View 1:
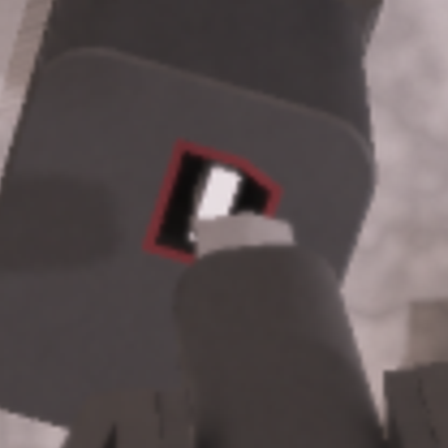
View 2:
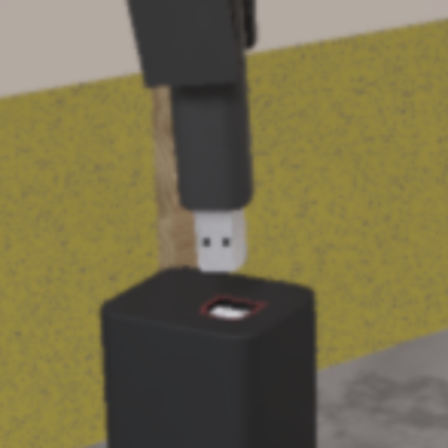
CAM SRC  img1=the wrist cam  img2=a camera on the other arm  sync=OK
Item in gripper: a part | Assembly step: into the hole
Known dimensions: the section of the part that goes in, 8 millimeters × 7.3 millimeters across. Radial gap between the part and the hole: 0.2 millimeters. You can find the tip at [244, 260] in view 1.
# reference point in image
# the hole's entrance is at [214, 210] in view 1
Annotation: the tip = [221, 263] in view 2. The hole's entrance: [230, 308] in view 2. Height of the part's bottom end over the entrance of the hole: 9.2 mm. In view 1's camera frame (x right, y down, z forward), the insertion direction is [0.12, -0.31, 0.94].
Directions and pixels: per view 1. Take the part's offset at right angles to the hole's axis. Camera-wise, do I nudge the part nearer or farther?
nearer

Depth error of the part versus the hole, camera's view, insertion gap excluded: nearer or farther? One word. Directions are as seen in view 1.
farther
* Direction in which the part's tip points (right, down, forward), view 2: [0.07, 0.91, 0.40]
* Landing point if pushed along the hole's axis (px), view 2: [222, 312]

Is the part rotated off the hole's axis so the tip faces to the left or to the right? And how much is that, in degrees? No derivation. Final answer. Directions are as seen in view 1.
Left, 5.5°

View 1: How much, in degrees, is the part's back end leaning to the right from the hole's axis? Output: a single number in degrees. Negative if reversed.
+5.5
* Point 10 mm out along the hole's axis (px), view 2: [228, 254]
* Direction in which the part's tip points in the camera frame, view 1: [0.02, -0.33, 0.94]
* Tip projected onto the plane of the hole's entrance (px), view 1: [245, 220]

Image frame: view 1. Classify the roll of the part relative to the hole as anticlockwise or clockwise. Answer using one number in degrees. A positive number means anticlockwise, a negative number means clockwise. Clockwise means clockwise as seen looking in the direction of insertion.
+21.7

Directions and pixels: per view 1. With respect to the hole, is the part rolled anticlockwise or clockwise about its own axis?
Anticlockwise
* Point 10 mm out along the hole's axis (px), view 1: [211, 254]
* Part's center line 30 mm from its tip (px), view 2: [209, 99]
